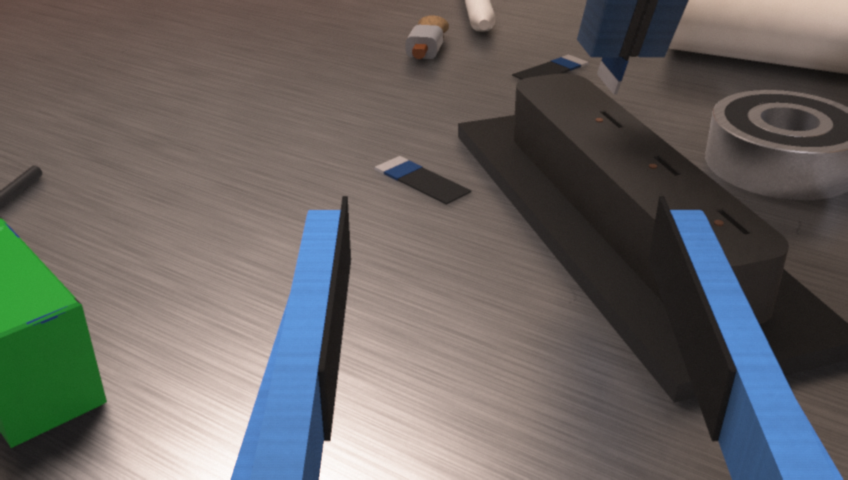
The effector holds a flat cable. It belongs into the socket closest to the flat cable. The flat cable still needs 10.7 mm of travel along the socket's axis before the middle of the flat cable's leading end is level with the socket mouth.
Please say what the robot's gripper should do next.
Tilt the flat cable's top 11° left and 6° away from the camera, pivoting on its tip. Shift the flat cable 2.4 mm right and 2.0 mm away from the camera. Then slide it straight in.
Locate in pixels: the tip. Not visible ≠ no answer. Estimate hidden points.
(606, 84)
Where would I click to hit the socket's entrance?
(612, 118)
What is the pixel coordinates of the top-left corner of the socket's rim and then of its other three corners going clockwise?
(600, 111), (605, 110), (624, 126), (619, 127)
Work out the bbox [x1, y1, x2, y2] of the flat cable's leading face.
[596, 73, 617, 94]
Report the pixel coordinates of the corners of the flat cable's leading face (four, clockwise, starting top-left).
(596, 73), (600, 73), (617, 94), (613, 94)
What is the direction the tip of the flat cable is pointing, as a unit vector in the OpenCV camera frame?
[-0.16, 0.75, 0.64]
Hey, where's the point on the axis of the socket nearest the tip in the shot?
(616, 81)
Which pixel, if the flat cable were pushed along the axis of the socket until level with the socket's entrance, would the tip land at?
(602, 121)
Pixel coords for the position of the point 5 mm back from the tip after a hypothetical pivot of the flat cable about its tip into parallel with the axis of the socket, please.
(608, 66)
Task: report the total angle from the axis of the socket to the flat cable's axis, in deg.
13
